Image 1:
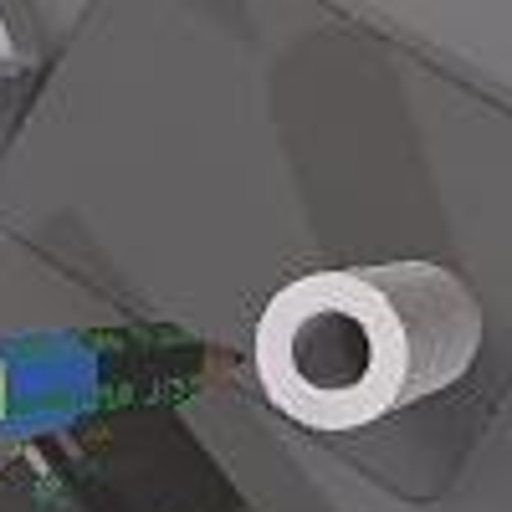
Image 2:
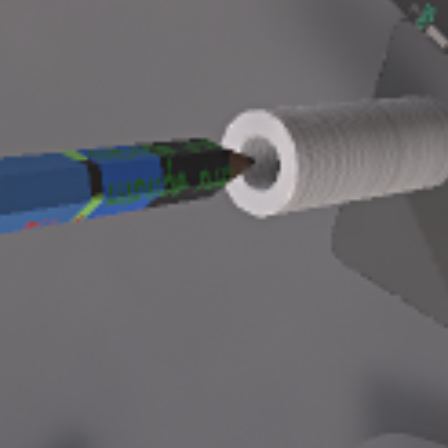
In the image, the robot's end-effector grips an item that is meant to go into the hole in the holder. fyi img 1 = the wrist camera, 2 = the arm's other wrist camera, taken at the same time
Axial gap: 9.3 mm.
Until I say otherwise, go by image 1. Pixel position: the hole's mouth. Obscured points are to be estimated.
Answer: (329, 351)

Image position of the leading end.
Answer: (242, 357)

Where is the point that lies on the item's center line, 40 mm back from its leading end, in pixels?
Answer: (30, 380)

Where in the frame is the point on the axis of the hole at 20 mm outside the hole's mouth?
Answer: (283, 365)

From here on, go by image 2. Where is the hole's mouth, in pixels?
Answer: (256, 163)

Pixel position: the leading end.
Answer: (253, 161)

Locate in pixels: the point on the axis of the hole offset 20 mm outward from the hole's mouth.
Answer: (173, 174)

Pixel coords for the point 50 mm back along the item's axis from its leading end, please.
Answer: (73, 185)

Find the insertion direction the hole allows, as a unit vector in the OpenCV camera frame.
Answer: [0.68, -0.04, 0.73]

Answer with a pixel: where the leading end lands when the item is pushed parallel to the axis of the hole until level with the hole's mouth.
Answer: (289, 156)

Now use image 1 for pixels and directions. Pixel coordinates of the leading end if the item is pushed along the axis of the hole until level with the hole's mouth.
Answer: (264, 351)

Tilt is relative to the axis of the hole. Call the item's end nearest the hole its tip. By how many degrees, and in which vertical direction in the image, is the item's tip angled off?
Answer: 4.5° down

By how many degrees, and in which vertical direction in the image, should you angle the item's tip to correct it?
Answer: 4.5° up

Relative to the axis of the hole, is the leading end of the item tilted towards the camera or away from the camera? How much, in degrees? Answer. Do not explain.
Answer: Towards, 13.4°

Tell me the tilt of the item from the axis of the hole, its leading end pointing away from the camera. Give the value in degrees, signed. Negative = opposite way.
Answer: -13.4

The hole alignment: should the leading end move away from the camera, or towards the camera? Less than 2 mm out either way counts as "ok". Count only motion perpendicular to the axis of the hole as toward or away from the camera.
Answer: Towards

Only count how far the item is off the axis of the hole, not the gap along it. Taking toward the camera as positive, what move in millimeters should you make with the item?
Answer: 8 mm
